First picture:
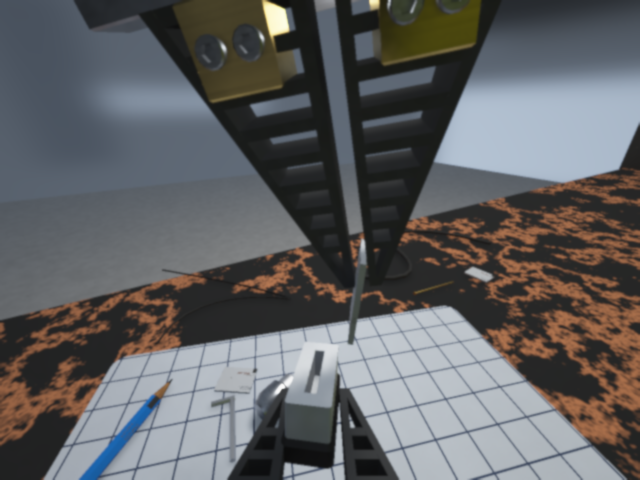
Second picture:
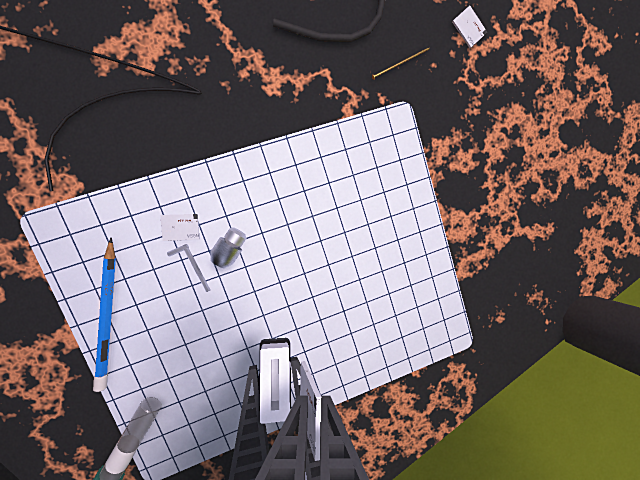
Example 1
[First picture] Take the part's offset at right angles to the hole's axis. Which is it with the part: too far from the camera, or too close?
Too far from the camera, 3.5 mm.
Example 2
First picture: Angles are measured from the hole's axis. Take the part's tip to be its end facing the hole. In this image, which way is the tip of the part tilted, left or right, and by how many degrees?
Left, 5 degrees
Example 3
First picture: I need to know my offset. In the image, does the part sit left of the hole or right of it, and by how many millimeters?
Right of it, 13.8 mm
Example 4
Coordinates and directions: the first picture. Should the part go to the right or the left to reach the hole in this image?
The left
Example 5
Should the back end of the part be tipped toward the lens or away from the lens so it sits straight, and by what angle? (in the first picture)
Away from the lens, 10°
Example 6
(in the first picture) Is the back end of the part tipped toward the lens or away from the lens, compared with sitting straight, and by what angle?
Toward the lens, 10°
